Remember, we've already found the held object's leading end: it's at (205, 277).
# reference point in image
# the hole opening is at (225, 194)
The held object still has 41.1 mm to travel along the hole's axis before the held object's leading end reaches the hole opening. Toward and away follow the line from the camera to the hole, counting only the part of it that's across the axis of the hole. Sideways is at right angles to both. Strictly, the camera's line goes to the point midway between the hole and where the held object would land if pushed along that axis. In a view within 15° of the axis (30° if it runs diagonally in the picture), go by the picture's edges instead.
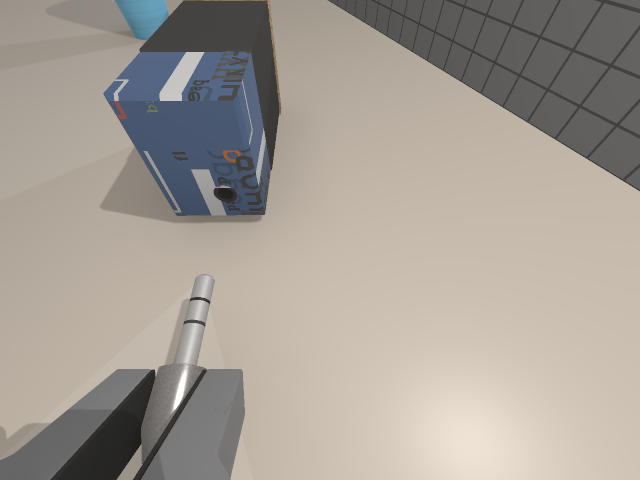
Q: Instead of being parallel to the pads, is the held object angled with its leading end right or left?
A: left
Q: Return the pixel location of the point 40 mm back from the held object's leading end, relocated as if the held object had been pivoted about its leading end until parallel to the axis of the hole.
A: (171, 411)
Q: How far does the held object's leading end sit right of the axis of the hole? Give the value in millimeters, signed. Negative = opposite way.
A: 1
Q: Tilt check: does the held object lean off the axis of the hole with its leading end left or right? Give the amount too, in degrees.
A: left, 1°
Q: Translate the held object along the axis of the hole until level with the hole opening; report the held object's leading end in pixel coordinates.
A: (226, 194)
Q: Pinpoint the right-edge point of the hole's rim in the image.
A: (233, 196)
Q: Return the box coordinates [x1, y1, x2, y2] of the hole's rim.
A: [217, 188, 233, 199]
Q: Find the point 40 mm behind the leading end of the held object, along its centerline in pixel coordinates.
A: (174, 411)
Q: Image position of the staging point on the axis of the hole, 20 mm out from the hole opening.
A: (216, 230)
